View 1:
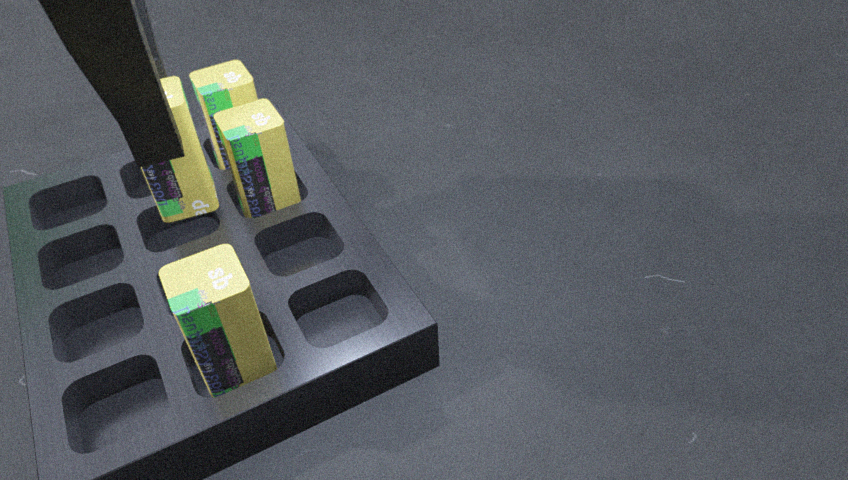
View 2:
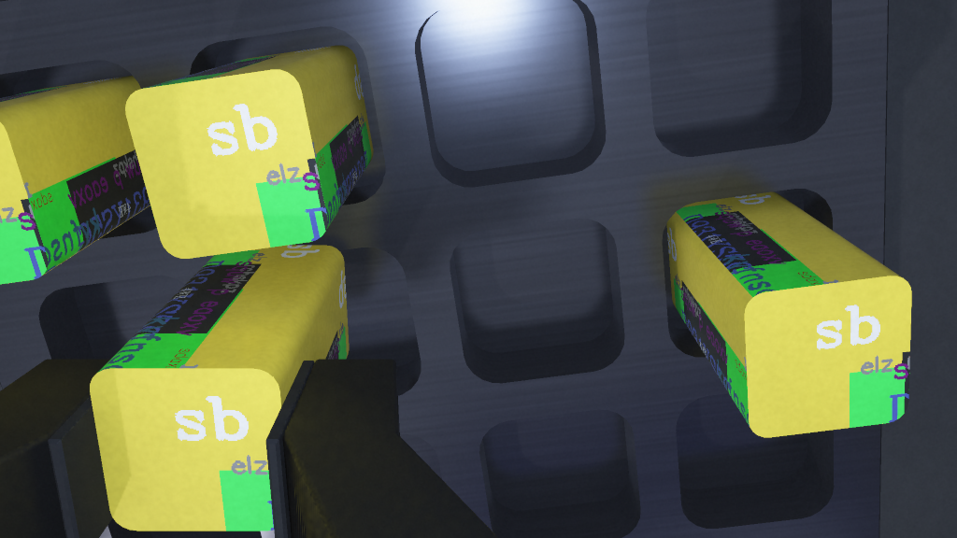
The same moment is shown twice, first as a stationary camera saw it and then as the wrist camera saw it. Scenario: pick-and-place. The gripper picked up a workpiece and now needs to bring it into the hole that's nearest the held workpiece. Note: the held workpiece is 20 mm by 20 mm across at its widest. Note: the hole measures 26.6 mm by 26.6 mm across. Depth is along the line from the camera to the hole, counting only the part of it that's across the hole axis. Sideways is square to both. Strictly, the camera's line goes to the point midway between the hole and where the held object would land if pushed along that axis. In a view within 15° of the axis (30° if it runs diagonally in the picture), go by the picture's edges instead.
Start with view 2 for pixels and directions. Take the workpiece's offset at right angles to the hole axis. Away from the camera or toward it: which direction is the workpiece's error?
Toward the camera.
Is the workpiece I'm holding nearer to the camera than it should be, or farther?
It's nearer than it should be.
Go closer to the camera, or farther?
Farther.
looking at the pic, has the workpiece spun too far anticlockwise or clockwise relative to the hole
clockwise
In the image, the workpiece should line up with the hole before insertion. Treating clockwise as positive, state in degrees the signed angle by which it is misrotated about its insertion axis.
+8°
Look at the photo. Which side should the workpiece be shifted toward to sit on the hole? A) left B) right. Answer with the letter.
B
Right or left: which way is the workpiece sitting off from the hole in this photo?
left
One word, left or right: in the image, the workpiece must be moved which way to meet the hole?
right
